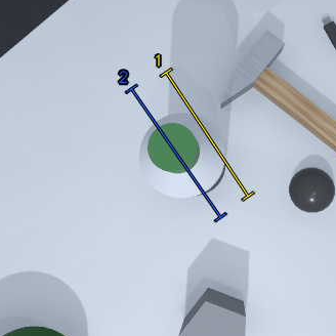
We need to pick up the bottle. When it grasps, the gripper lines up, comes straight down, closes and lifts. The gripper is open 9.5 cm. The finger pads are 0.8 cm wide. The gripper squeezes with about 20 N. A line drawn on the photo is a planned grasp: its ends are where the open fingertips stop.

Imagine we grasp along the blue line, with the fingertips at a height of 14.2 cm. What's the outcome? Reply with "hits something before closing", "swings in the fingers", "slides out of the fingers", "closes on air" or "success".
success
